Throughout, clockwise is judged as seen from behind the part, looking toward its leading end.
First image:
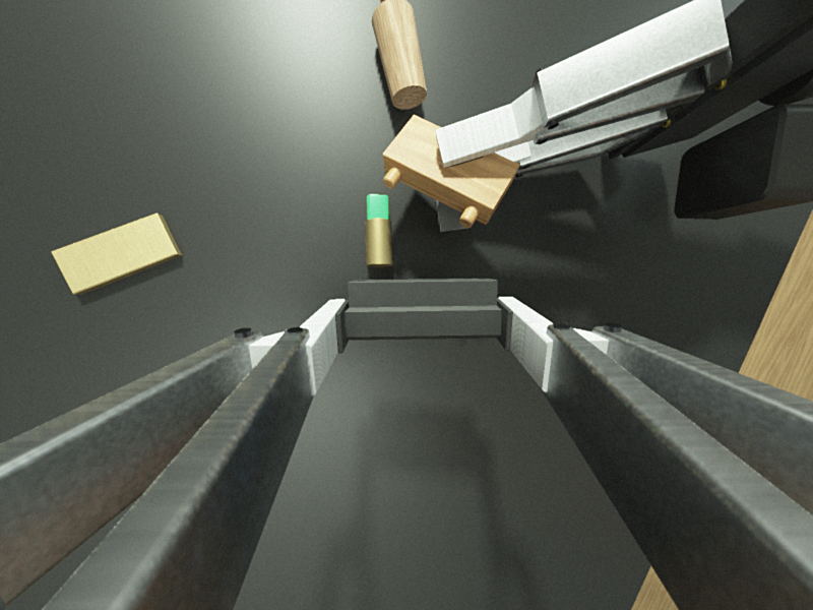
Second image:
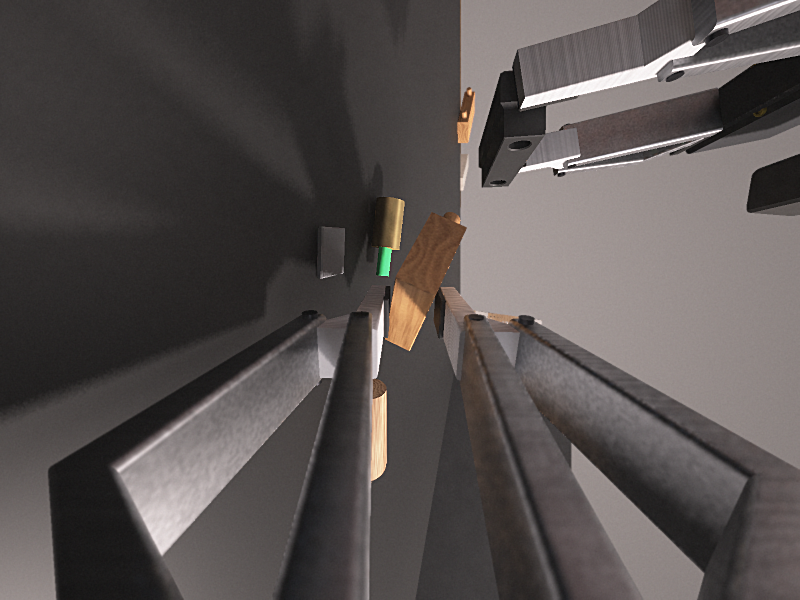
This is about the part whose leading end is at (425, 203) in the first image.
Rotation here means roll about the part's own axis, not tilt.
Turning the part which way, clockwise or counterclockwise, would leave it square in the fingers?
Counterclockwise
